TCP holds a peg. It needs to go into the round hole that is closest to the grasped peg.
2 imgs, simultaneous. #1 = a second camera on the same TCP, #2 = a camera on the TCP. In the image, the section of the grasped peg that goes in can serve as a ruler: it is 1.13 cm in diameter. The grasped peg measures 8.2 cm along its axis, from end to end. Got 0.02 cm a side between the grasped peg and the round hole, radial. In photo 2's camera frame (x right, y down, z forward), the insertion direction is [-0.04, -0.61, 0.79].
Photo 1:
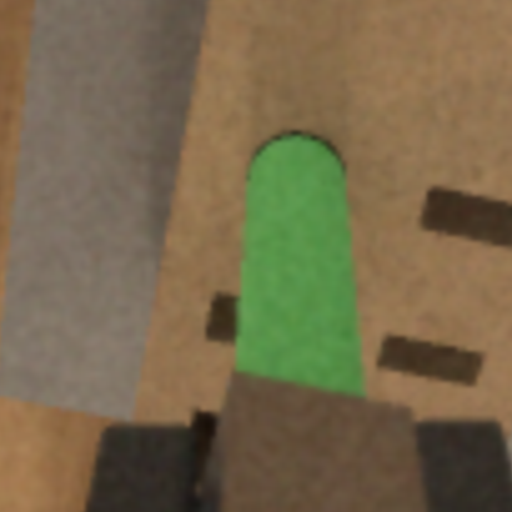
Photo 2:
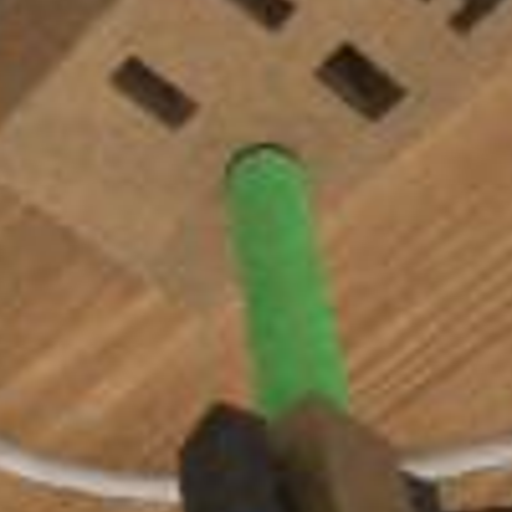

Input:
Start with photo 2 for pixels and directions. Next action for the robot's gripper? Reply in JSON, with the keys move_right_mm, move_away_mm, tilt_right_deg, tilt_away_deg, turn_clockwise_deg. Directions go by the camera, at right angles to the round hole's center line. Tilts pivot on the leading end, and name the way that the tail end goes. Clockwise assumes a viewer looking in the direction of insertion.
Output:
{"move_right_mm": 0.0, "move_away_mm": 0.0, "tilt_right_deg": 3, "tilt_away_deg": -1, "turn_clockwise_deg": 0}

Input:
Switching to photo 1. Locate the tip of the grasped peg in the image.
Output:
[296, 183]

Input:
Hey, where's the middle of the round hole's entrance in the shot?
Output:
[297, 179]

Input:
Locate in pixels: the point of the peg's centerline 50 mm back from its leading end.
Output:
[299, 415]

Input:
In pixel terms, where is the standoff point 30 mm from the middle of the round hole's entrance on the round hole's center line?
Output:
[292, 309]

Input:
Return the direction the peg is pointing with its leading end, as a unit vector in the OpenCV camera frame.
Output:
[-0.02, -0.57, 0.82]

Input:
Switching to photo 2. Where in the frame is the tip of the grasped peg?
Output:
[263, 181]

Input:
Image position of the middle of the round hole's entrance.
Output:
[262, 176]

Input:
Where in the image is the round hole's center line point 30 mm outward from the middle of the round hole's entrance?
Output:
[292, 294]

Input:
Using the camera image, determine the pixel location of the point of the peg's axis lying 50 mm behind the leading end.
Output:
[303, 408]

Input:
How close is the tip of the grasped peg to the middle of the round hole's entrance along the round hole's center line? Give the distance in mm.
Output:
1.3 mm

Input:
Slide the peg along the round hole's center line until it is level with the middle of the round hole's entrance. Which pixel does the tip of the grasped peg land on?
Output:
[262, 176]

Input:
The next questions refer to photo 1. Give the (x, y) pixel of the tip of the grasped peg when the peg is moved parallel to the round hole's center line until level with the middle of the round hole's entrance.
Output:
[296, 179]

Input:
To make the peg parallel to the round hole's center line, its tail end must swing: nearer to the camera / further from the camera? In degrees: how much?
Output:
further, 2°

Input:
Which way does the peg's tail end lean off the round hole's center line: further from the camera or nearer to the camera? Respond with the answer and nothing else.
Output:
nearer
